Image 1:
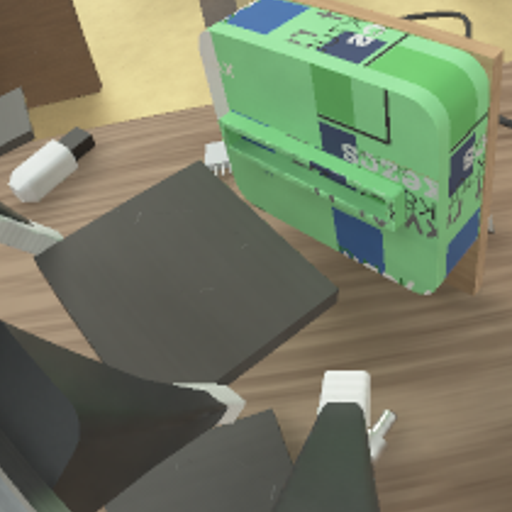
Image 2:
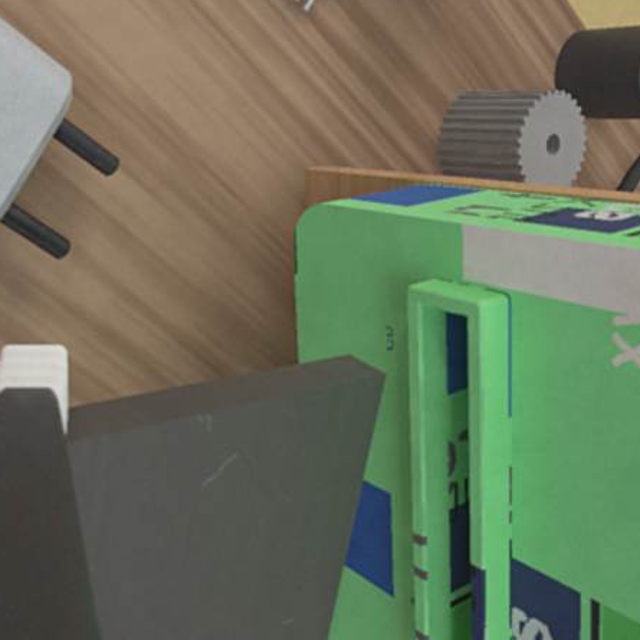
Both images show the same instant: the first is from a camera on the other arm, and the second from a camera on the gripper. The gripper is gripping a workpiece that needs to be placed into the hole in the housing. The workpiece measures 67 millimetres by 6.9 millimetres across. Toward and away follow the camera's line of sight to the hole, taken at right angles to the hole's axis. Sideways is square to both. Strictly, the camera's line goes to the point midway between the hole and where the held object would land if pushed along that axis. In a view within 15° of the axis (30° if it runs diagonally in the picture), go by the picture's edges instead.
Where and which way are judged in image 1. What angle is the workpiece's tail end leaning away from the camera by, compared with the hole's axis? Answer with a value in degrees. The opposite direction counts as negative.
+1
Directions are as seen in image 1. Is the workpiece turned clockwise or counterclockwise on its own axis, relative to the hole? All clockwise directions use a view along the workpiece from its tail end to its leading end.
Clockwise
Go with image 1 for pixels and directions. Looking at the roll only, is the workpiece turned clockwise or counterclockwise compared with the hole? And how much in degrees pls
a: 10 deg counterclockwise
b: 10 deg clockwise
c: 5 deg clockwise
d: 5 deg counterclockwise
b
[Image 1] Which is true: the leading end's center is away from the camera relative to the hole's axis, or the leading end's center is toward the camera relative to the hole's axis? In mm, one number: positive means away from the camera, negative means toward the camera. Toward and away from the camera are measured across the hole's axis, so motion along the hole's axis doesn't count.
+2.0
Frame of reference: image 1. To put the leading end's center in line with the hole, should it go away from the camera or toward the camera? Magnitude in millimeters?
2.0 mm toward
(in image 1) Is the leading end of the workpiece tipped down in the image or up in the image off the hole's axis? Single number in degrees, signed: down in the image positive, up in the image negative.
+9
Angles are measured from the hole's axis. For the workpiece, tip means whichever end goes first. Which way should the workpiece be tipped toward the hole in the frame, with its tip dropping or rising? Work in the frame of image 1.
rising
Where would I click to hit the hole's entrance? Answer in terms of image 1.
(298, 171)
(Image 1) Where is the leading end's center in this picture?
(263, 225)
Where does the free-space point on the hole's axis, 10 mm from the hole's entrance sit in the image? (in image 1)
(277, 189)
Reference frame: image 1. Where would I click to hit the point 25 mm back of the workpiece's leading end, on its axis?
(197, 268)
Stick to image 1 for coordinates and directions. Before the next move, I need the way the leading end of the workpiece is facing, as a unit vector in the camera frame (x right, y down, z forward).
[0.68, -0.49, 0.55]
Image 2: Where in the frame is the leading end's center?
(326, 560)
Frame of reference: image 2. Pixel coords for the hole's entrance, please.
(445, 516)
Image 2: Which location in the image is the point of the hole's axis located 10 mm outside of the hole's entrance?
(401, 536)
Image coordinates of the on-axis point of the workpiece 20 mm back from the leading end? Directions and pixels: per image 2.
(229, 597)
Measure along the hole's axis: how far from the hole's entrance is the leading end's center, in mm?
20.9 mm
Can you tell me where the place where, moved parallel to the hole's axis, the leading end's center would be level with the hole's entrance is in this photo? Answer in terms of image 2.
(420, 518)
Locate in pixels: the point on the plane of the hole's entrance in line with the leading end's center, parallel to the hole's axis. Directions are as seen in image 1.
(307, 186)
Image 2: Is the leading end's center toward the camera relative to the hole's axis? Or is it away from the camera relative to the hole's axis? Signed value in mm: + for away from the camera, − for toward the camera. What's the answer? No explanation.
+5.6
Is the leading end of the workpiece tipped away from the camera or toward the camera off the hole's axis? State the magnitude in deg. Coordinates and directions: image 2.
8 deg away
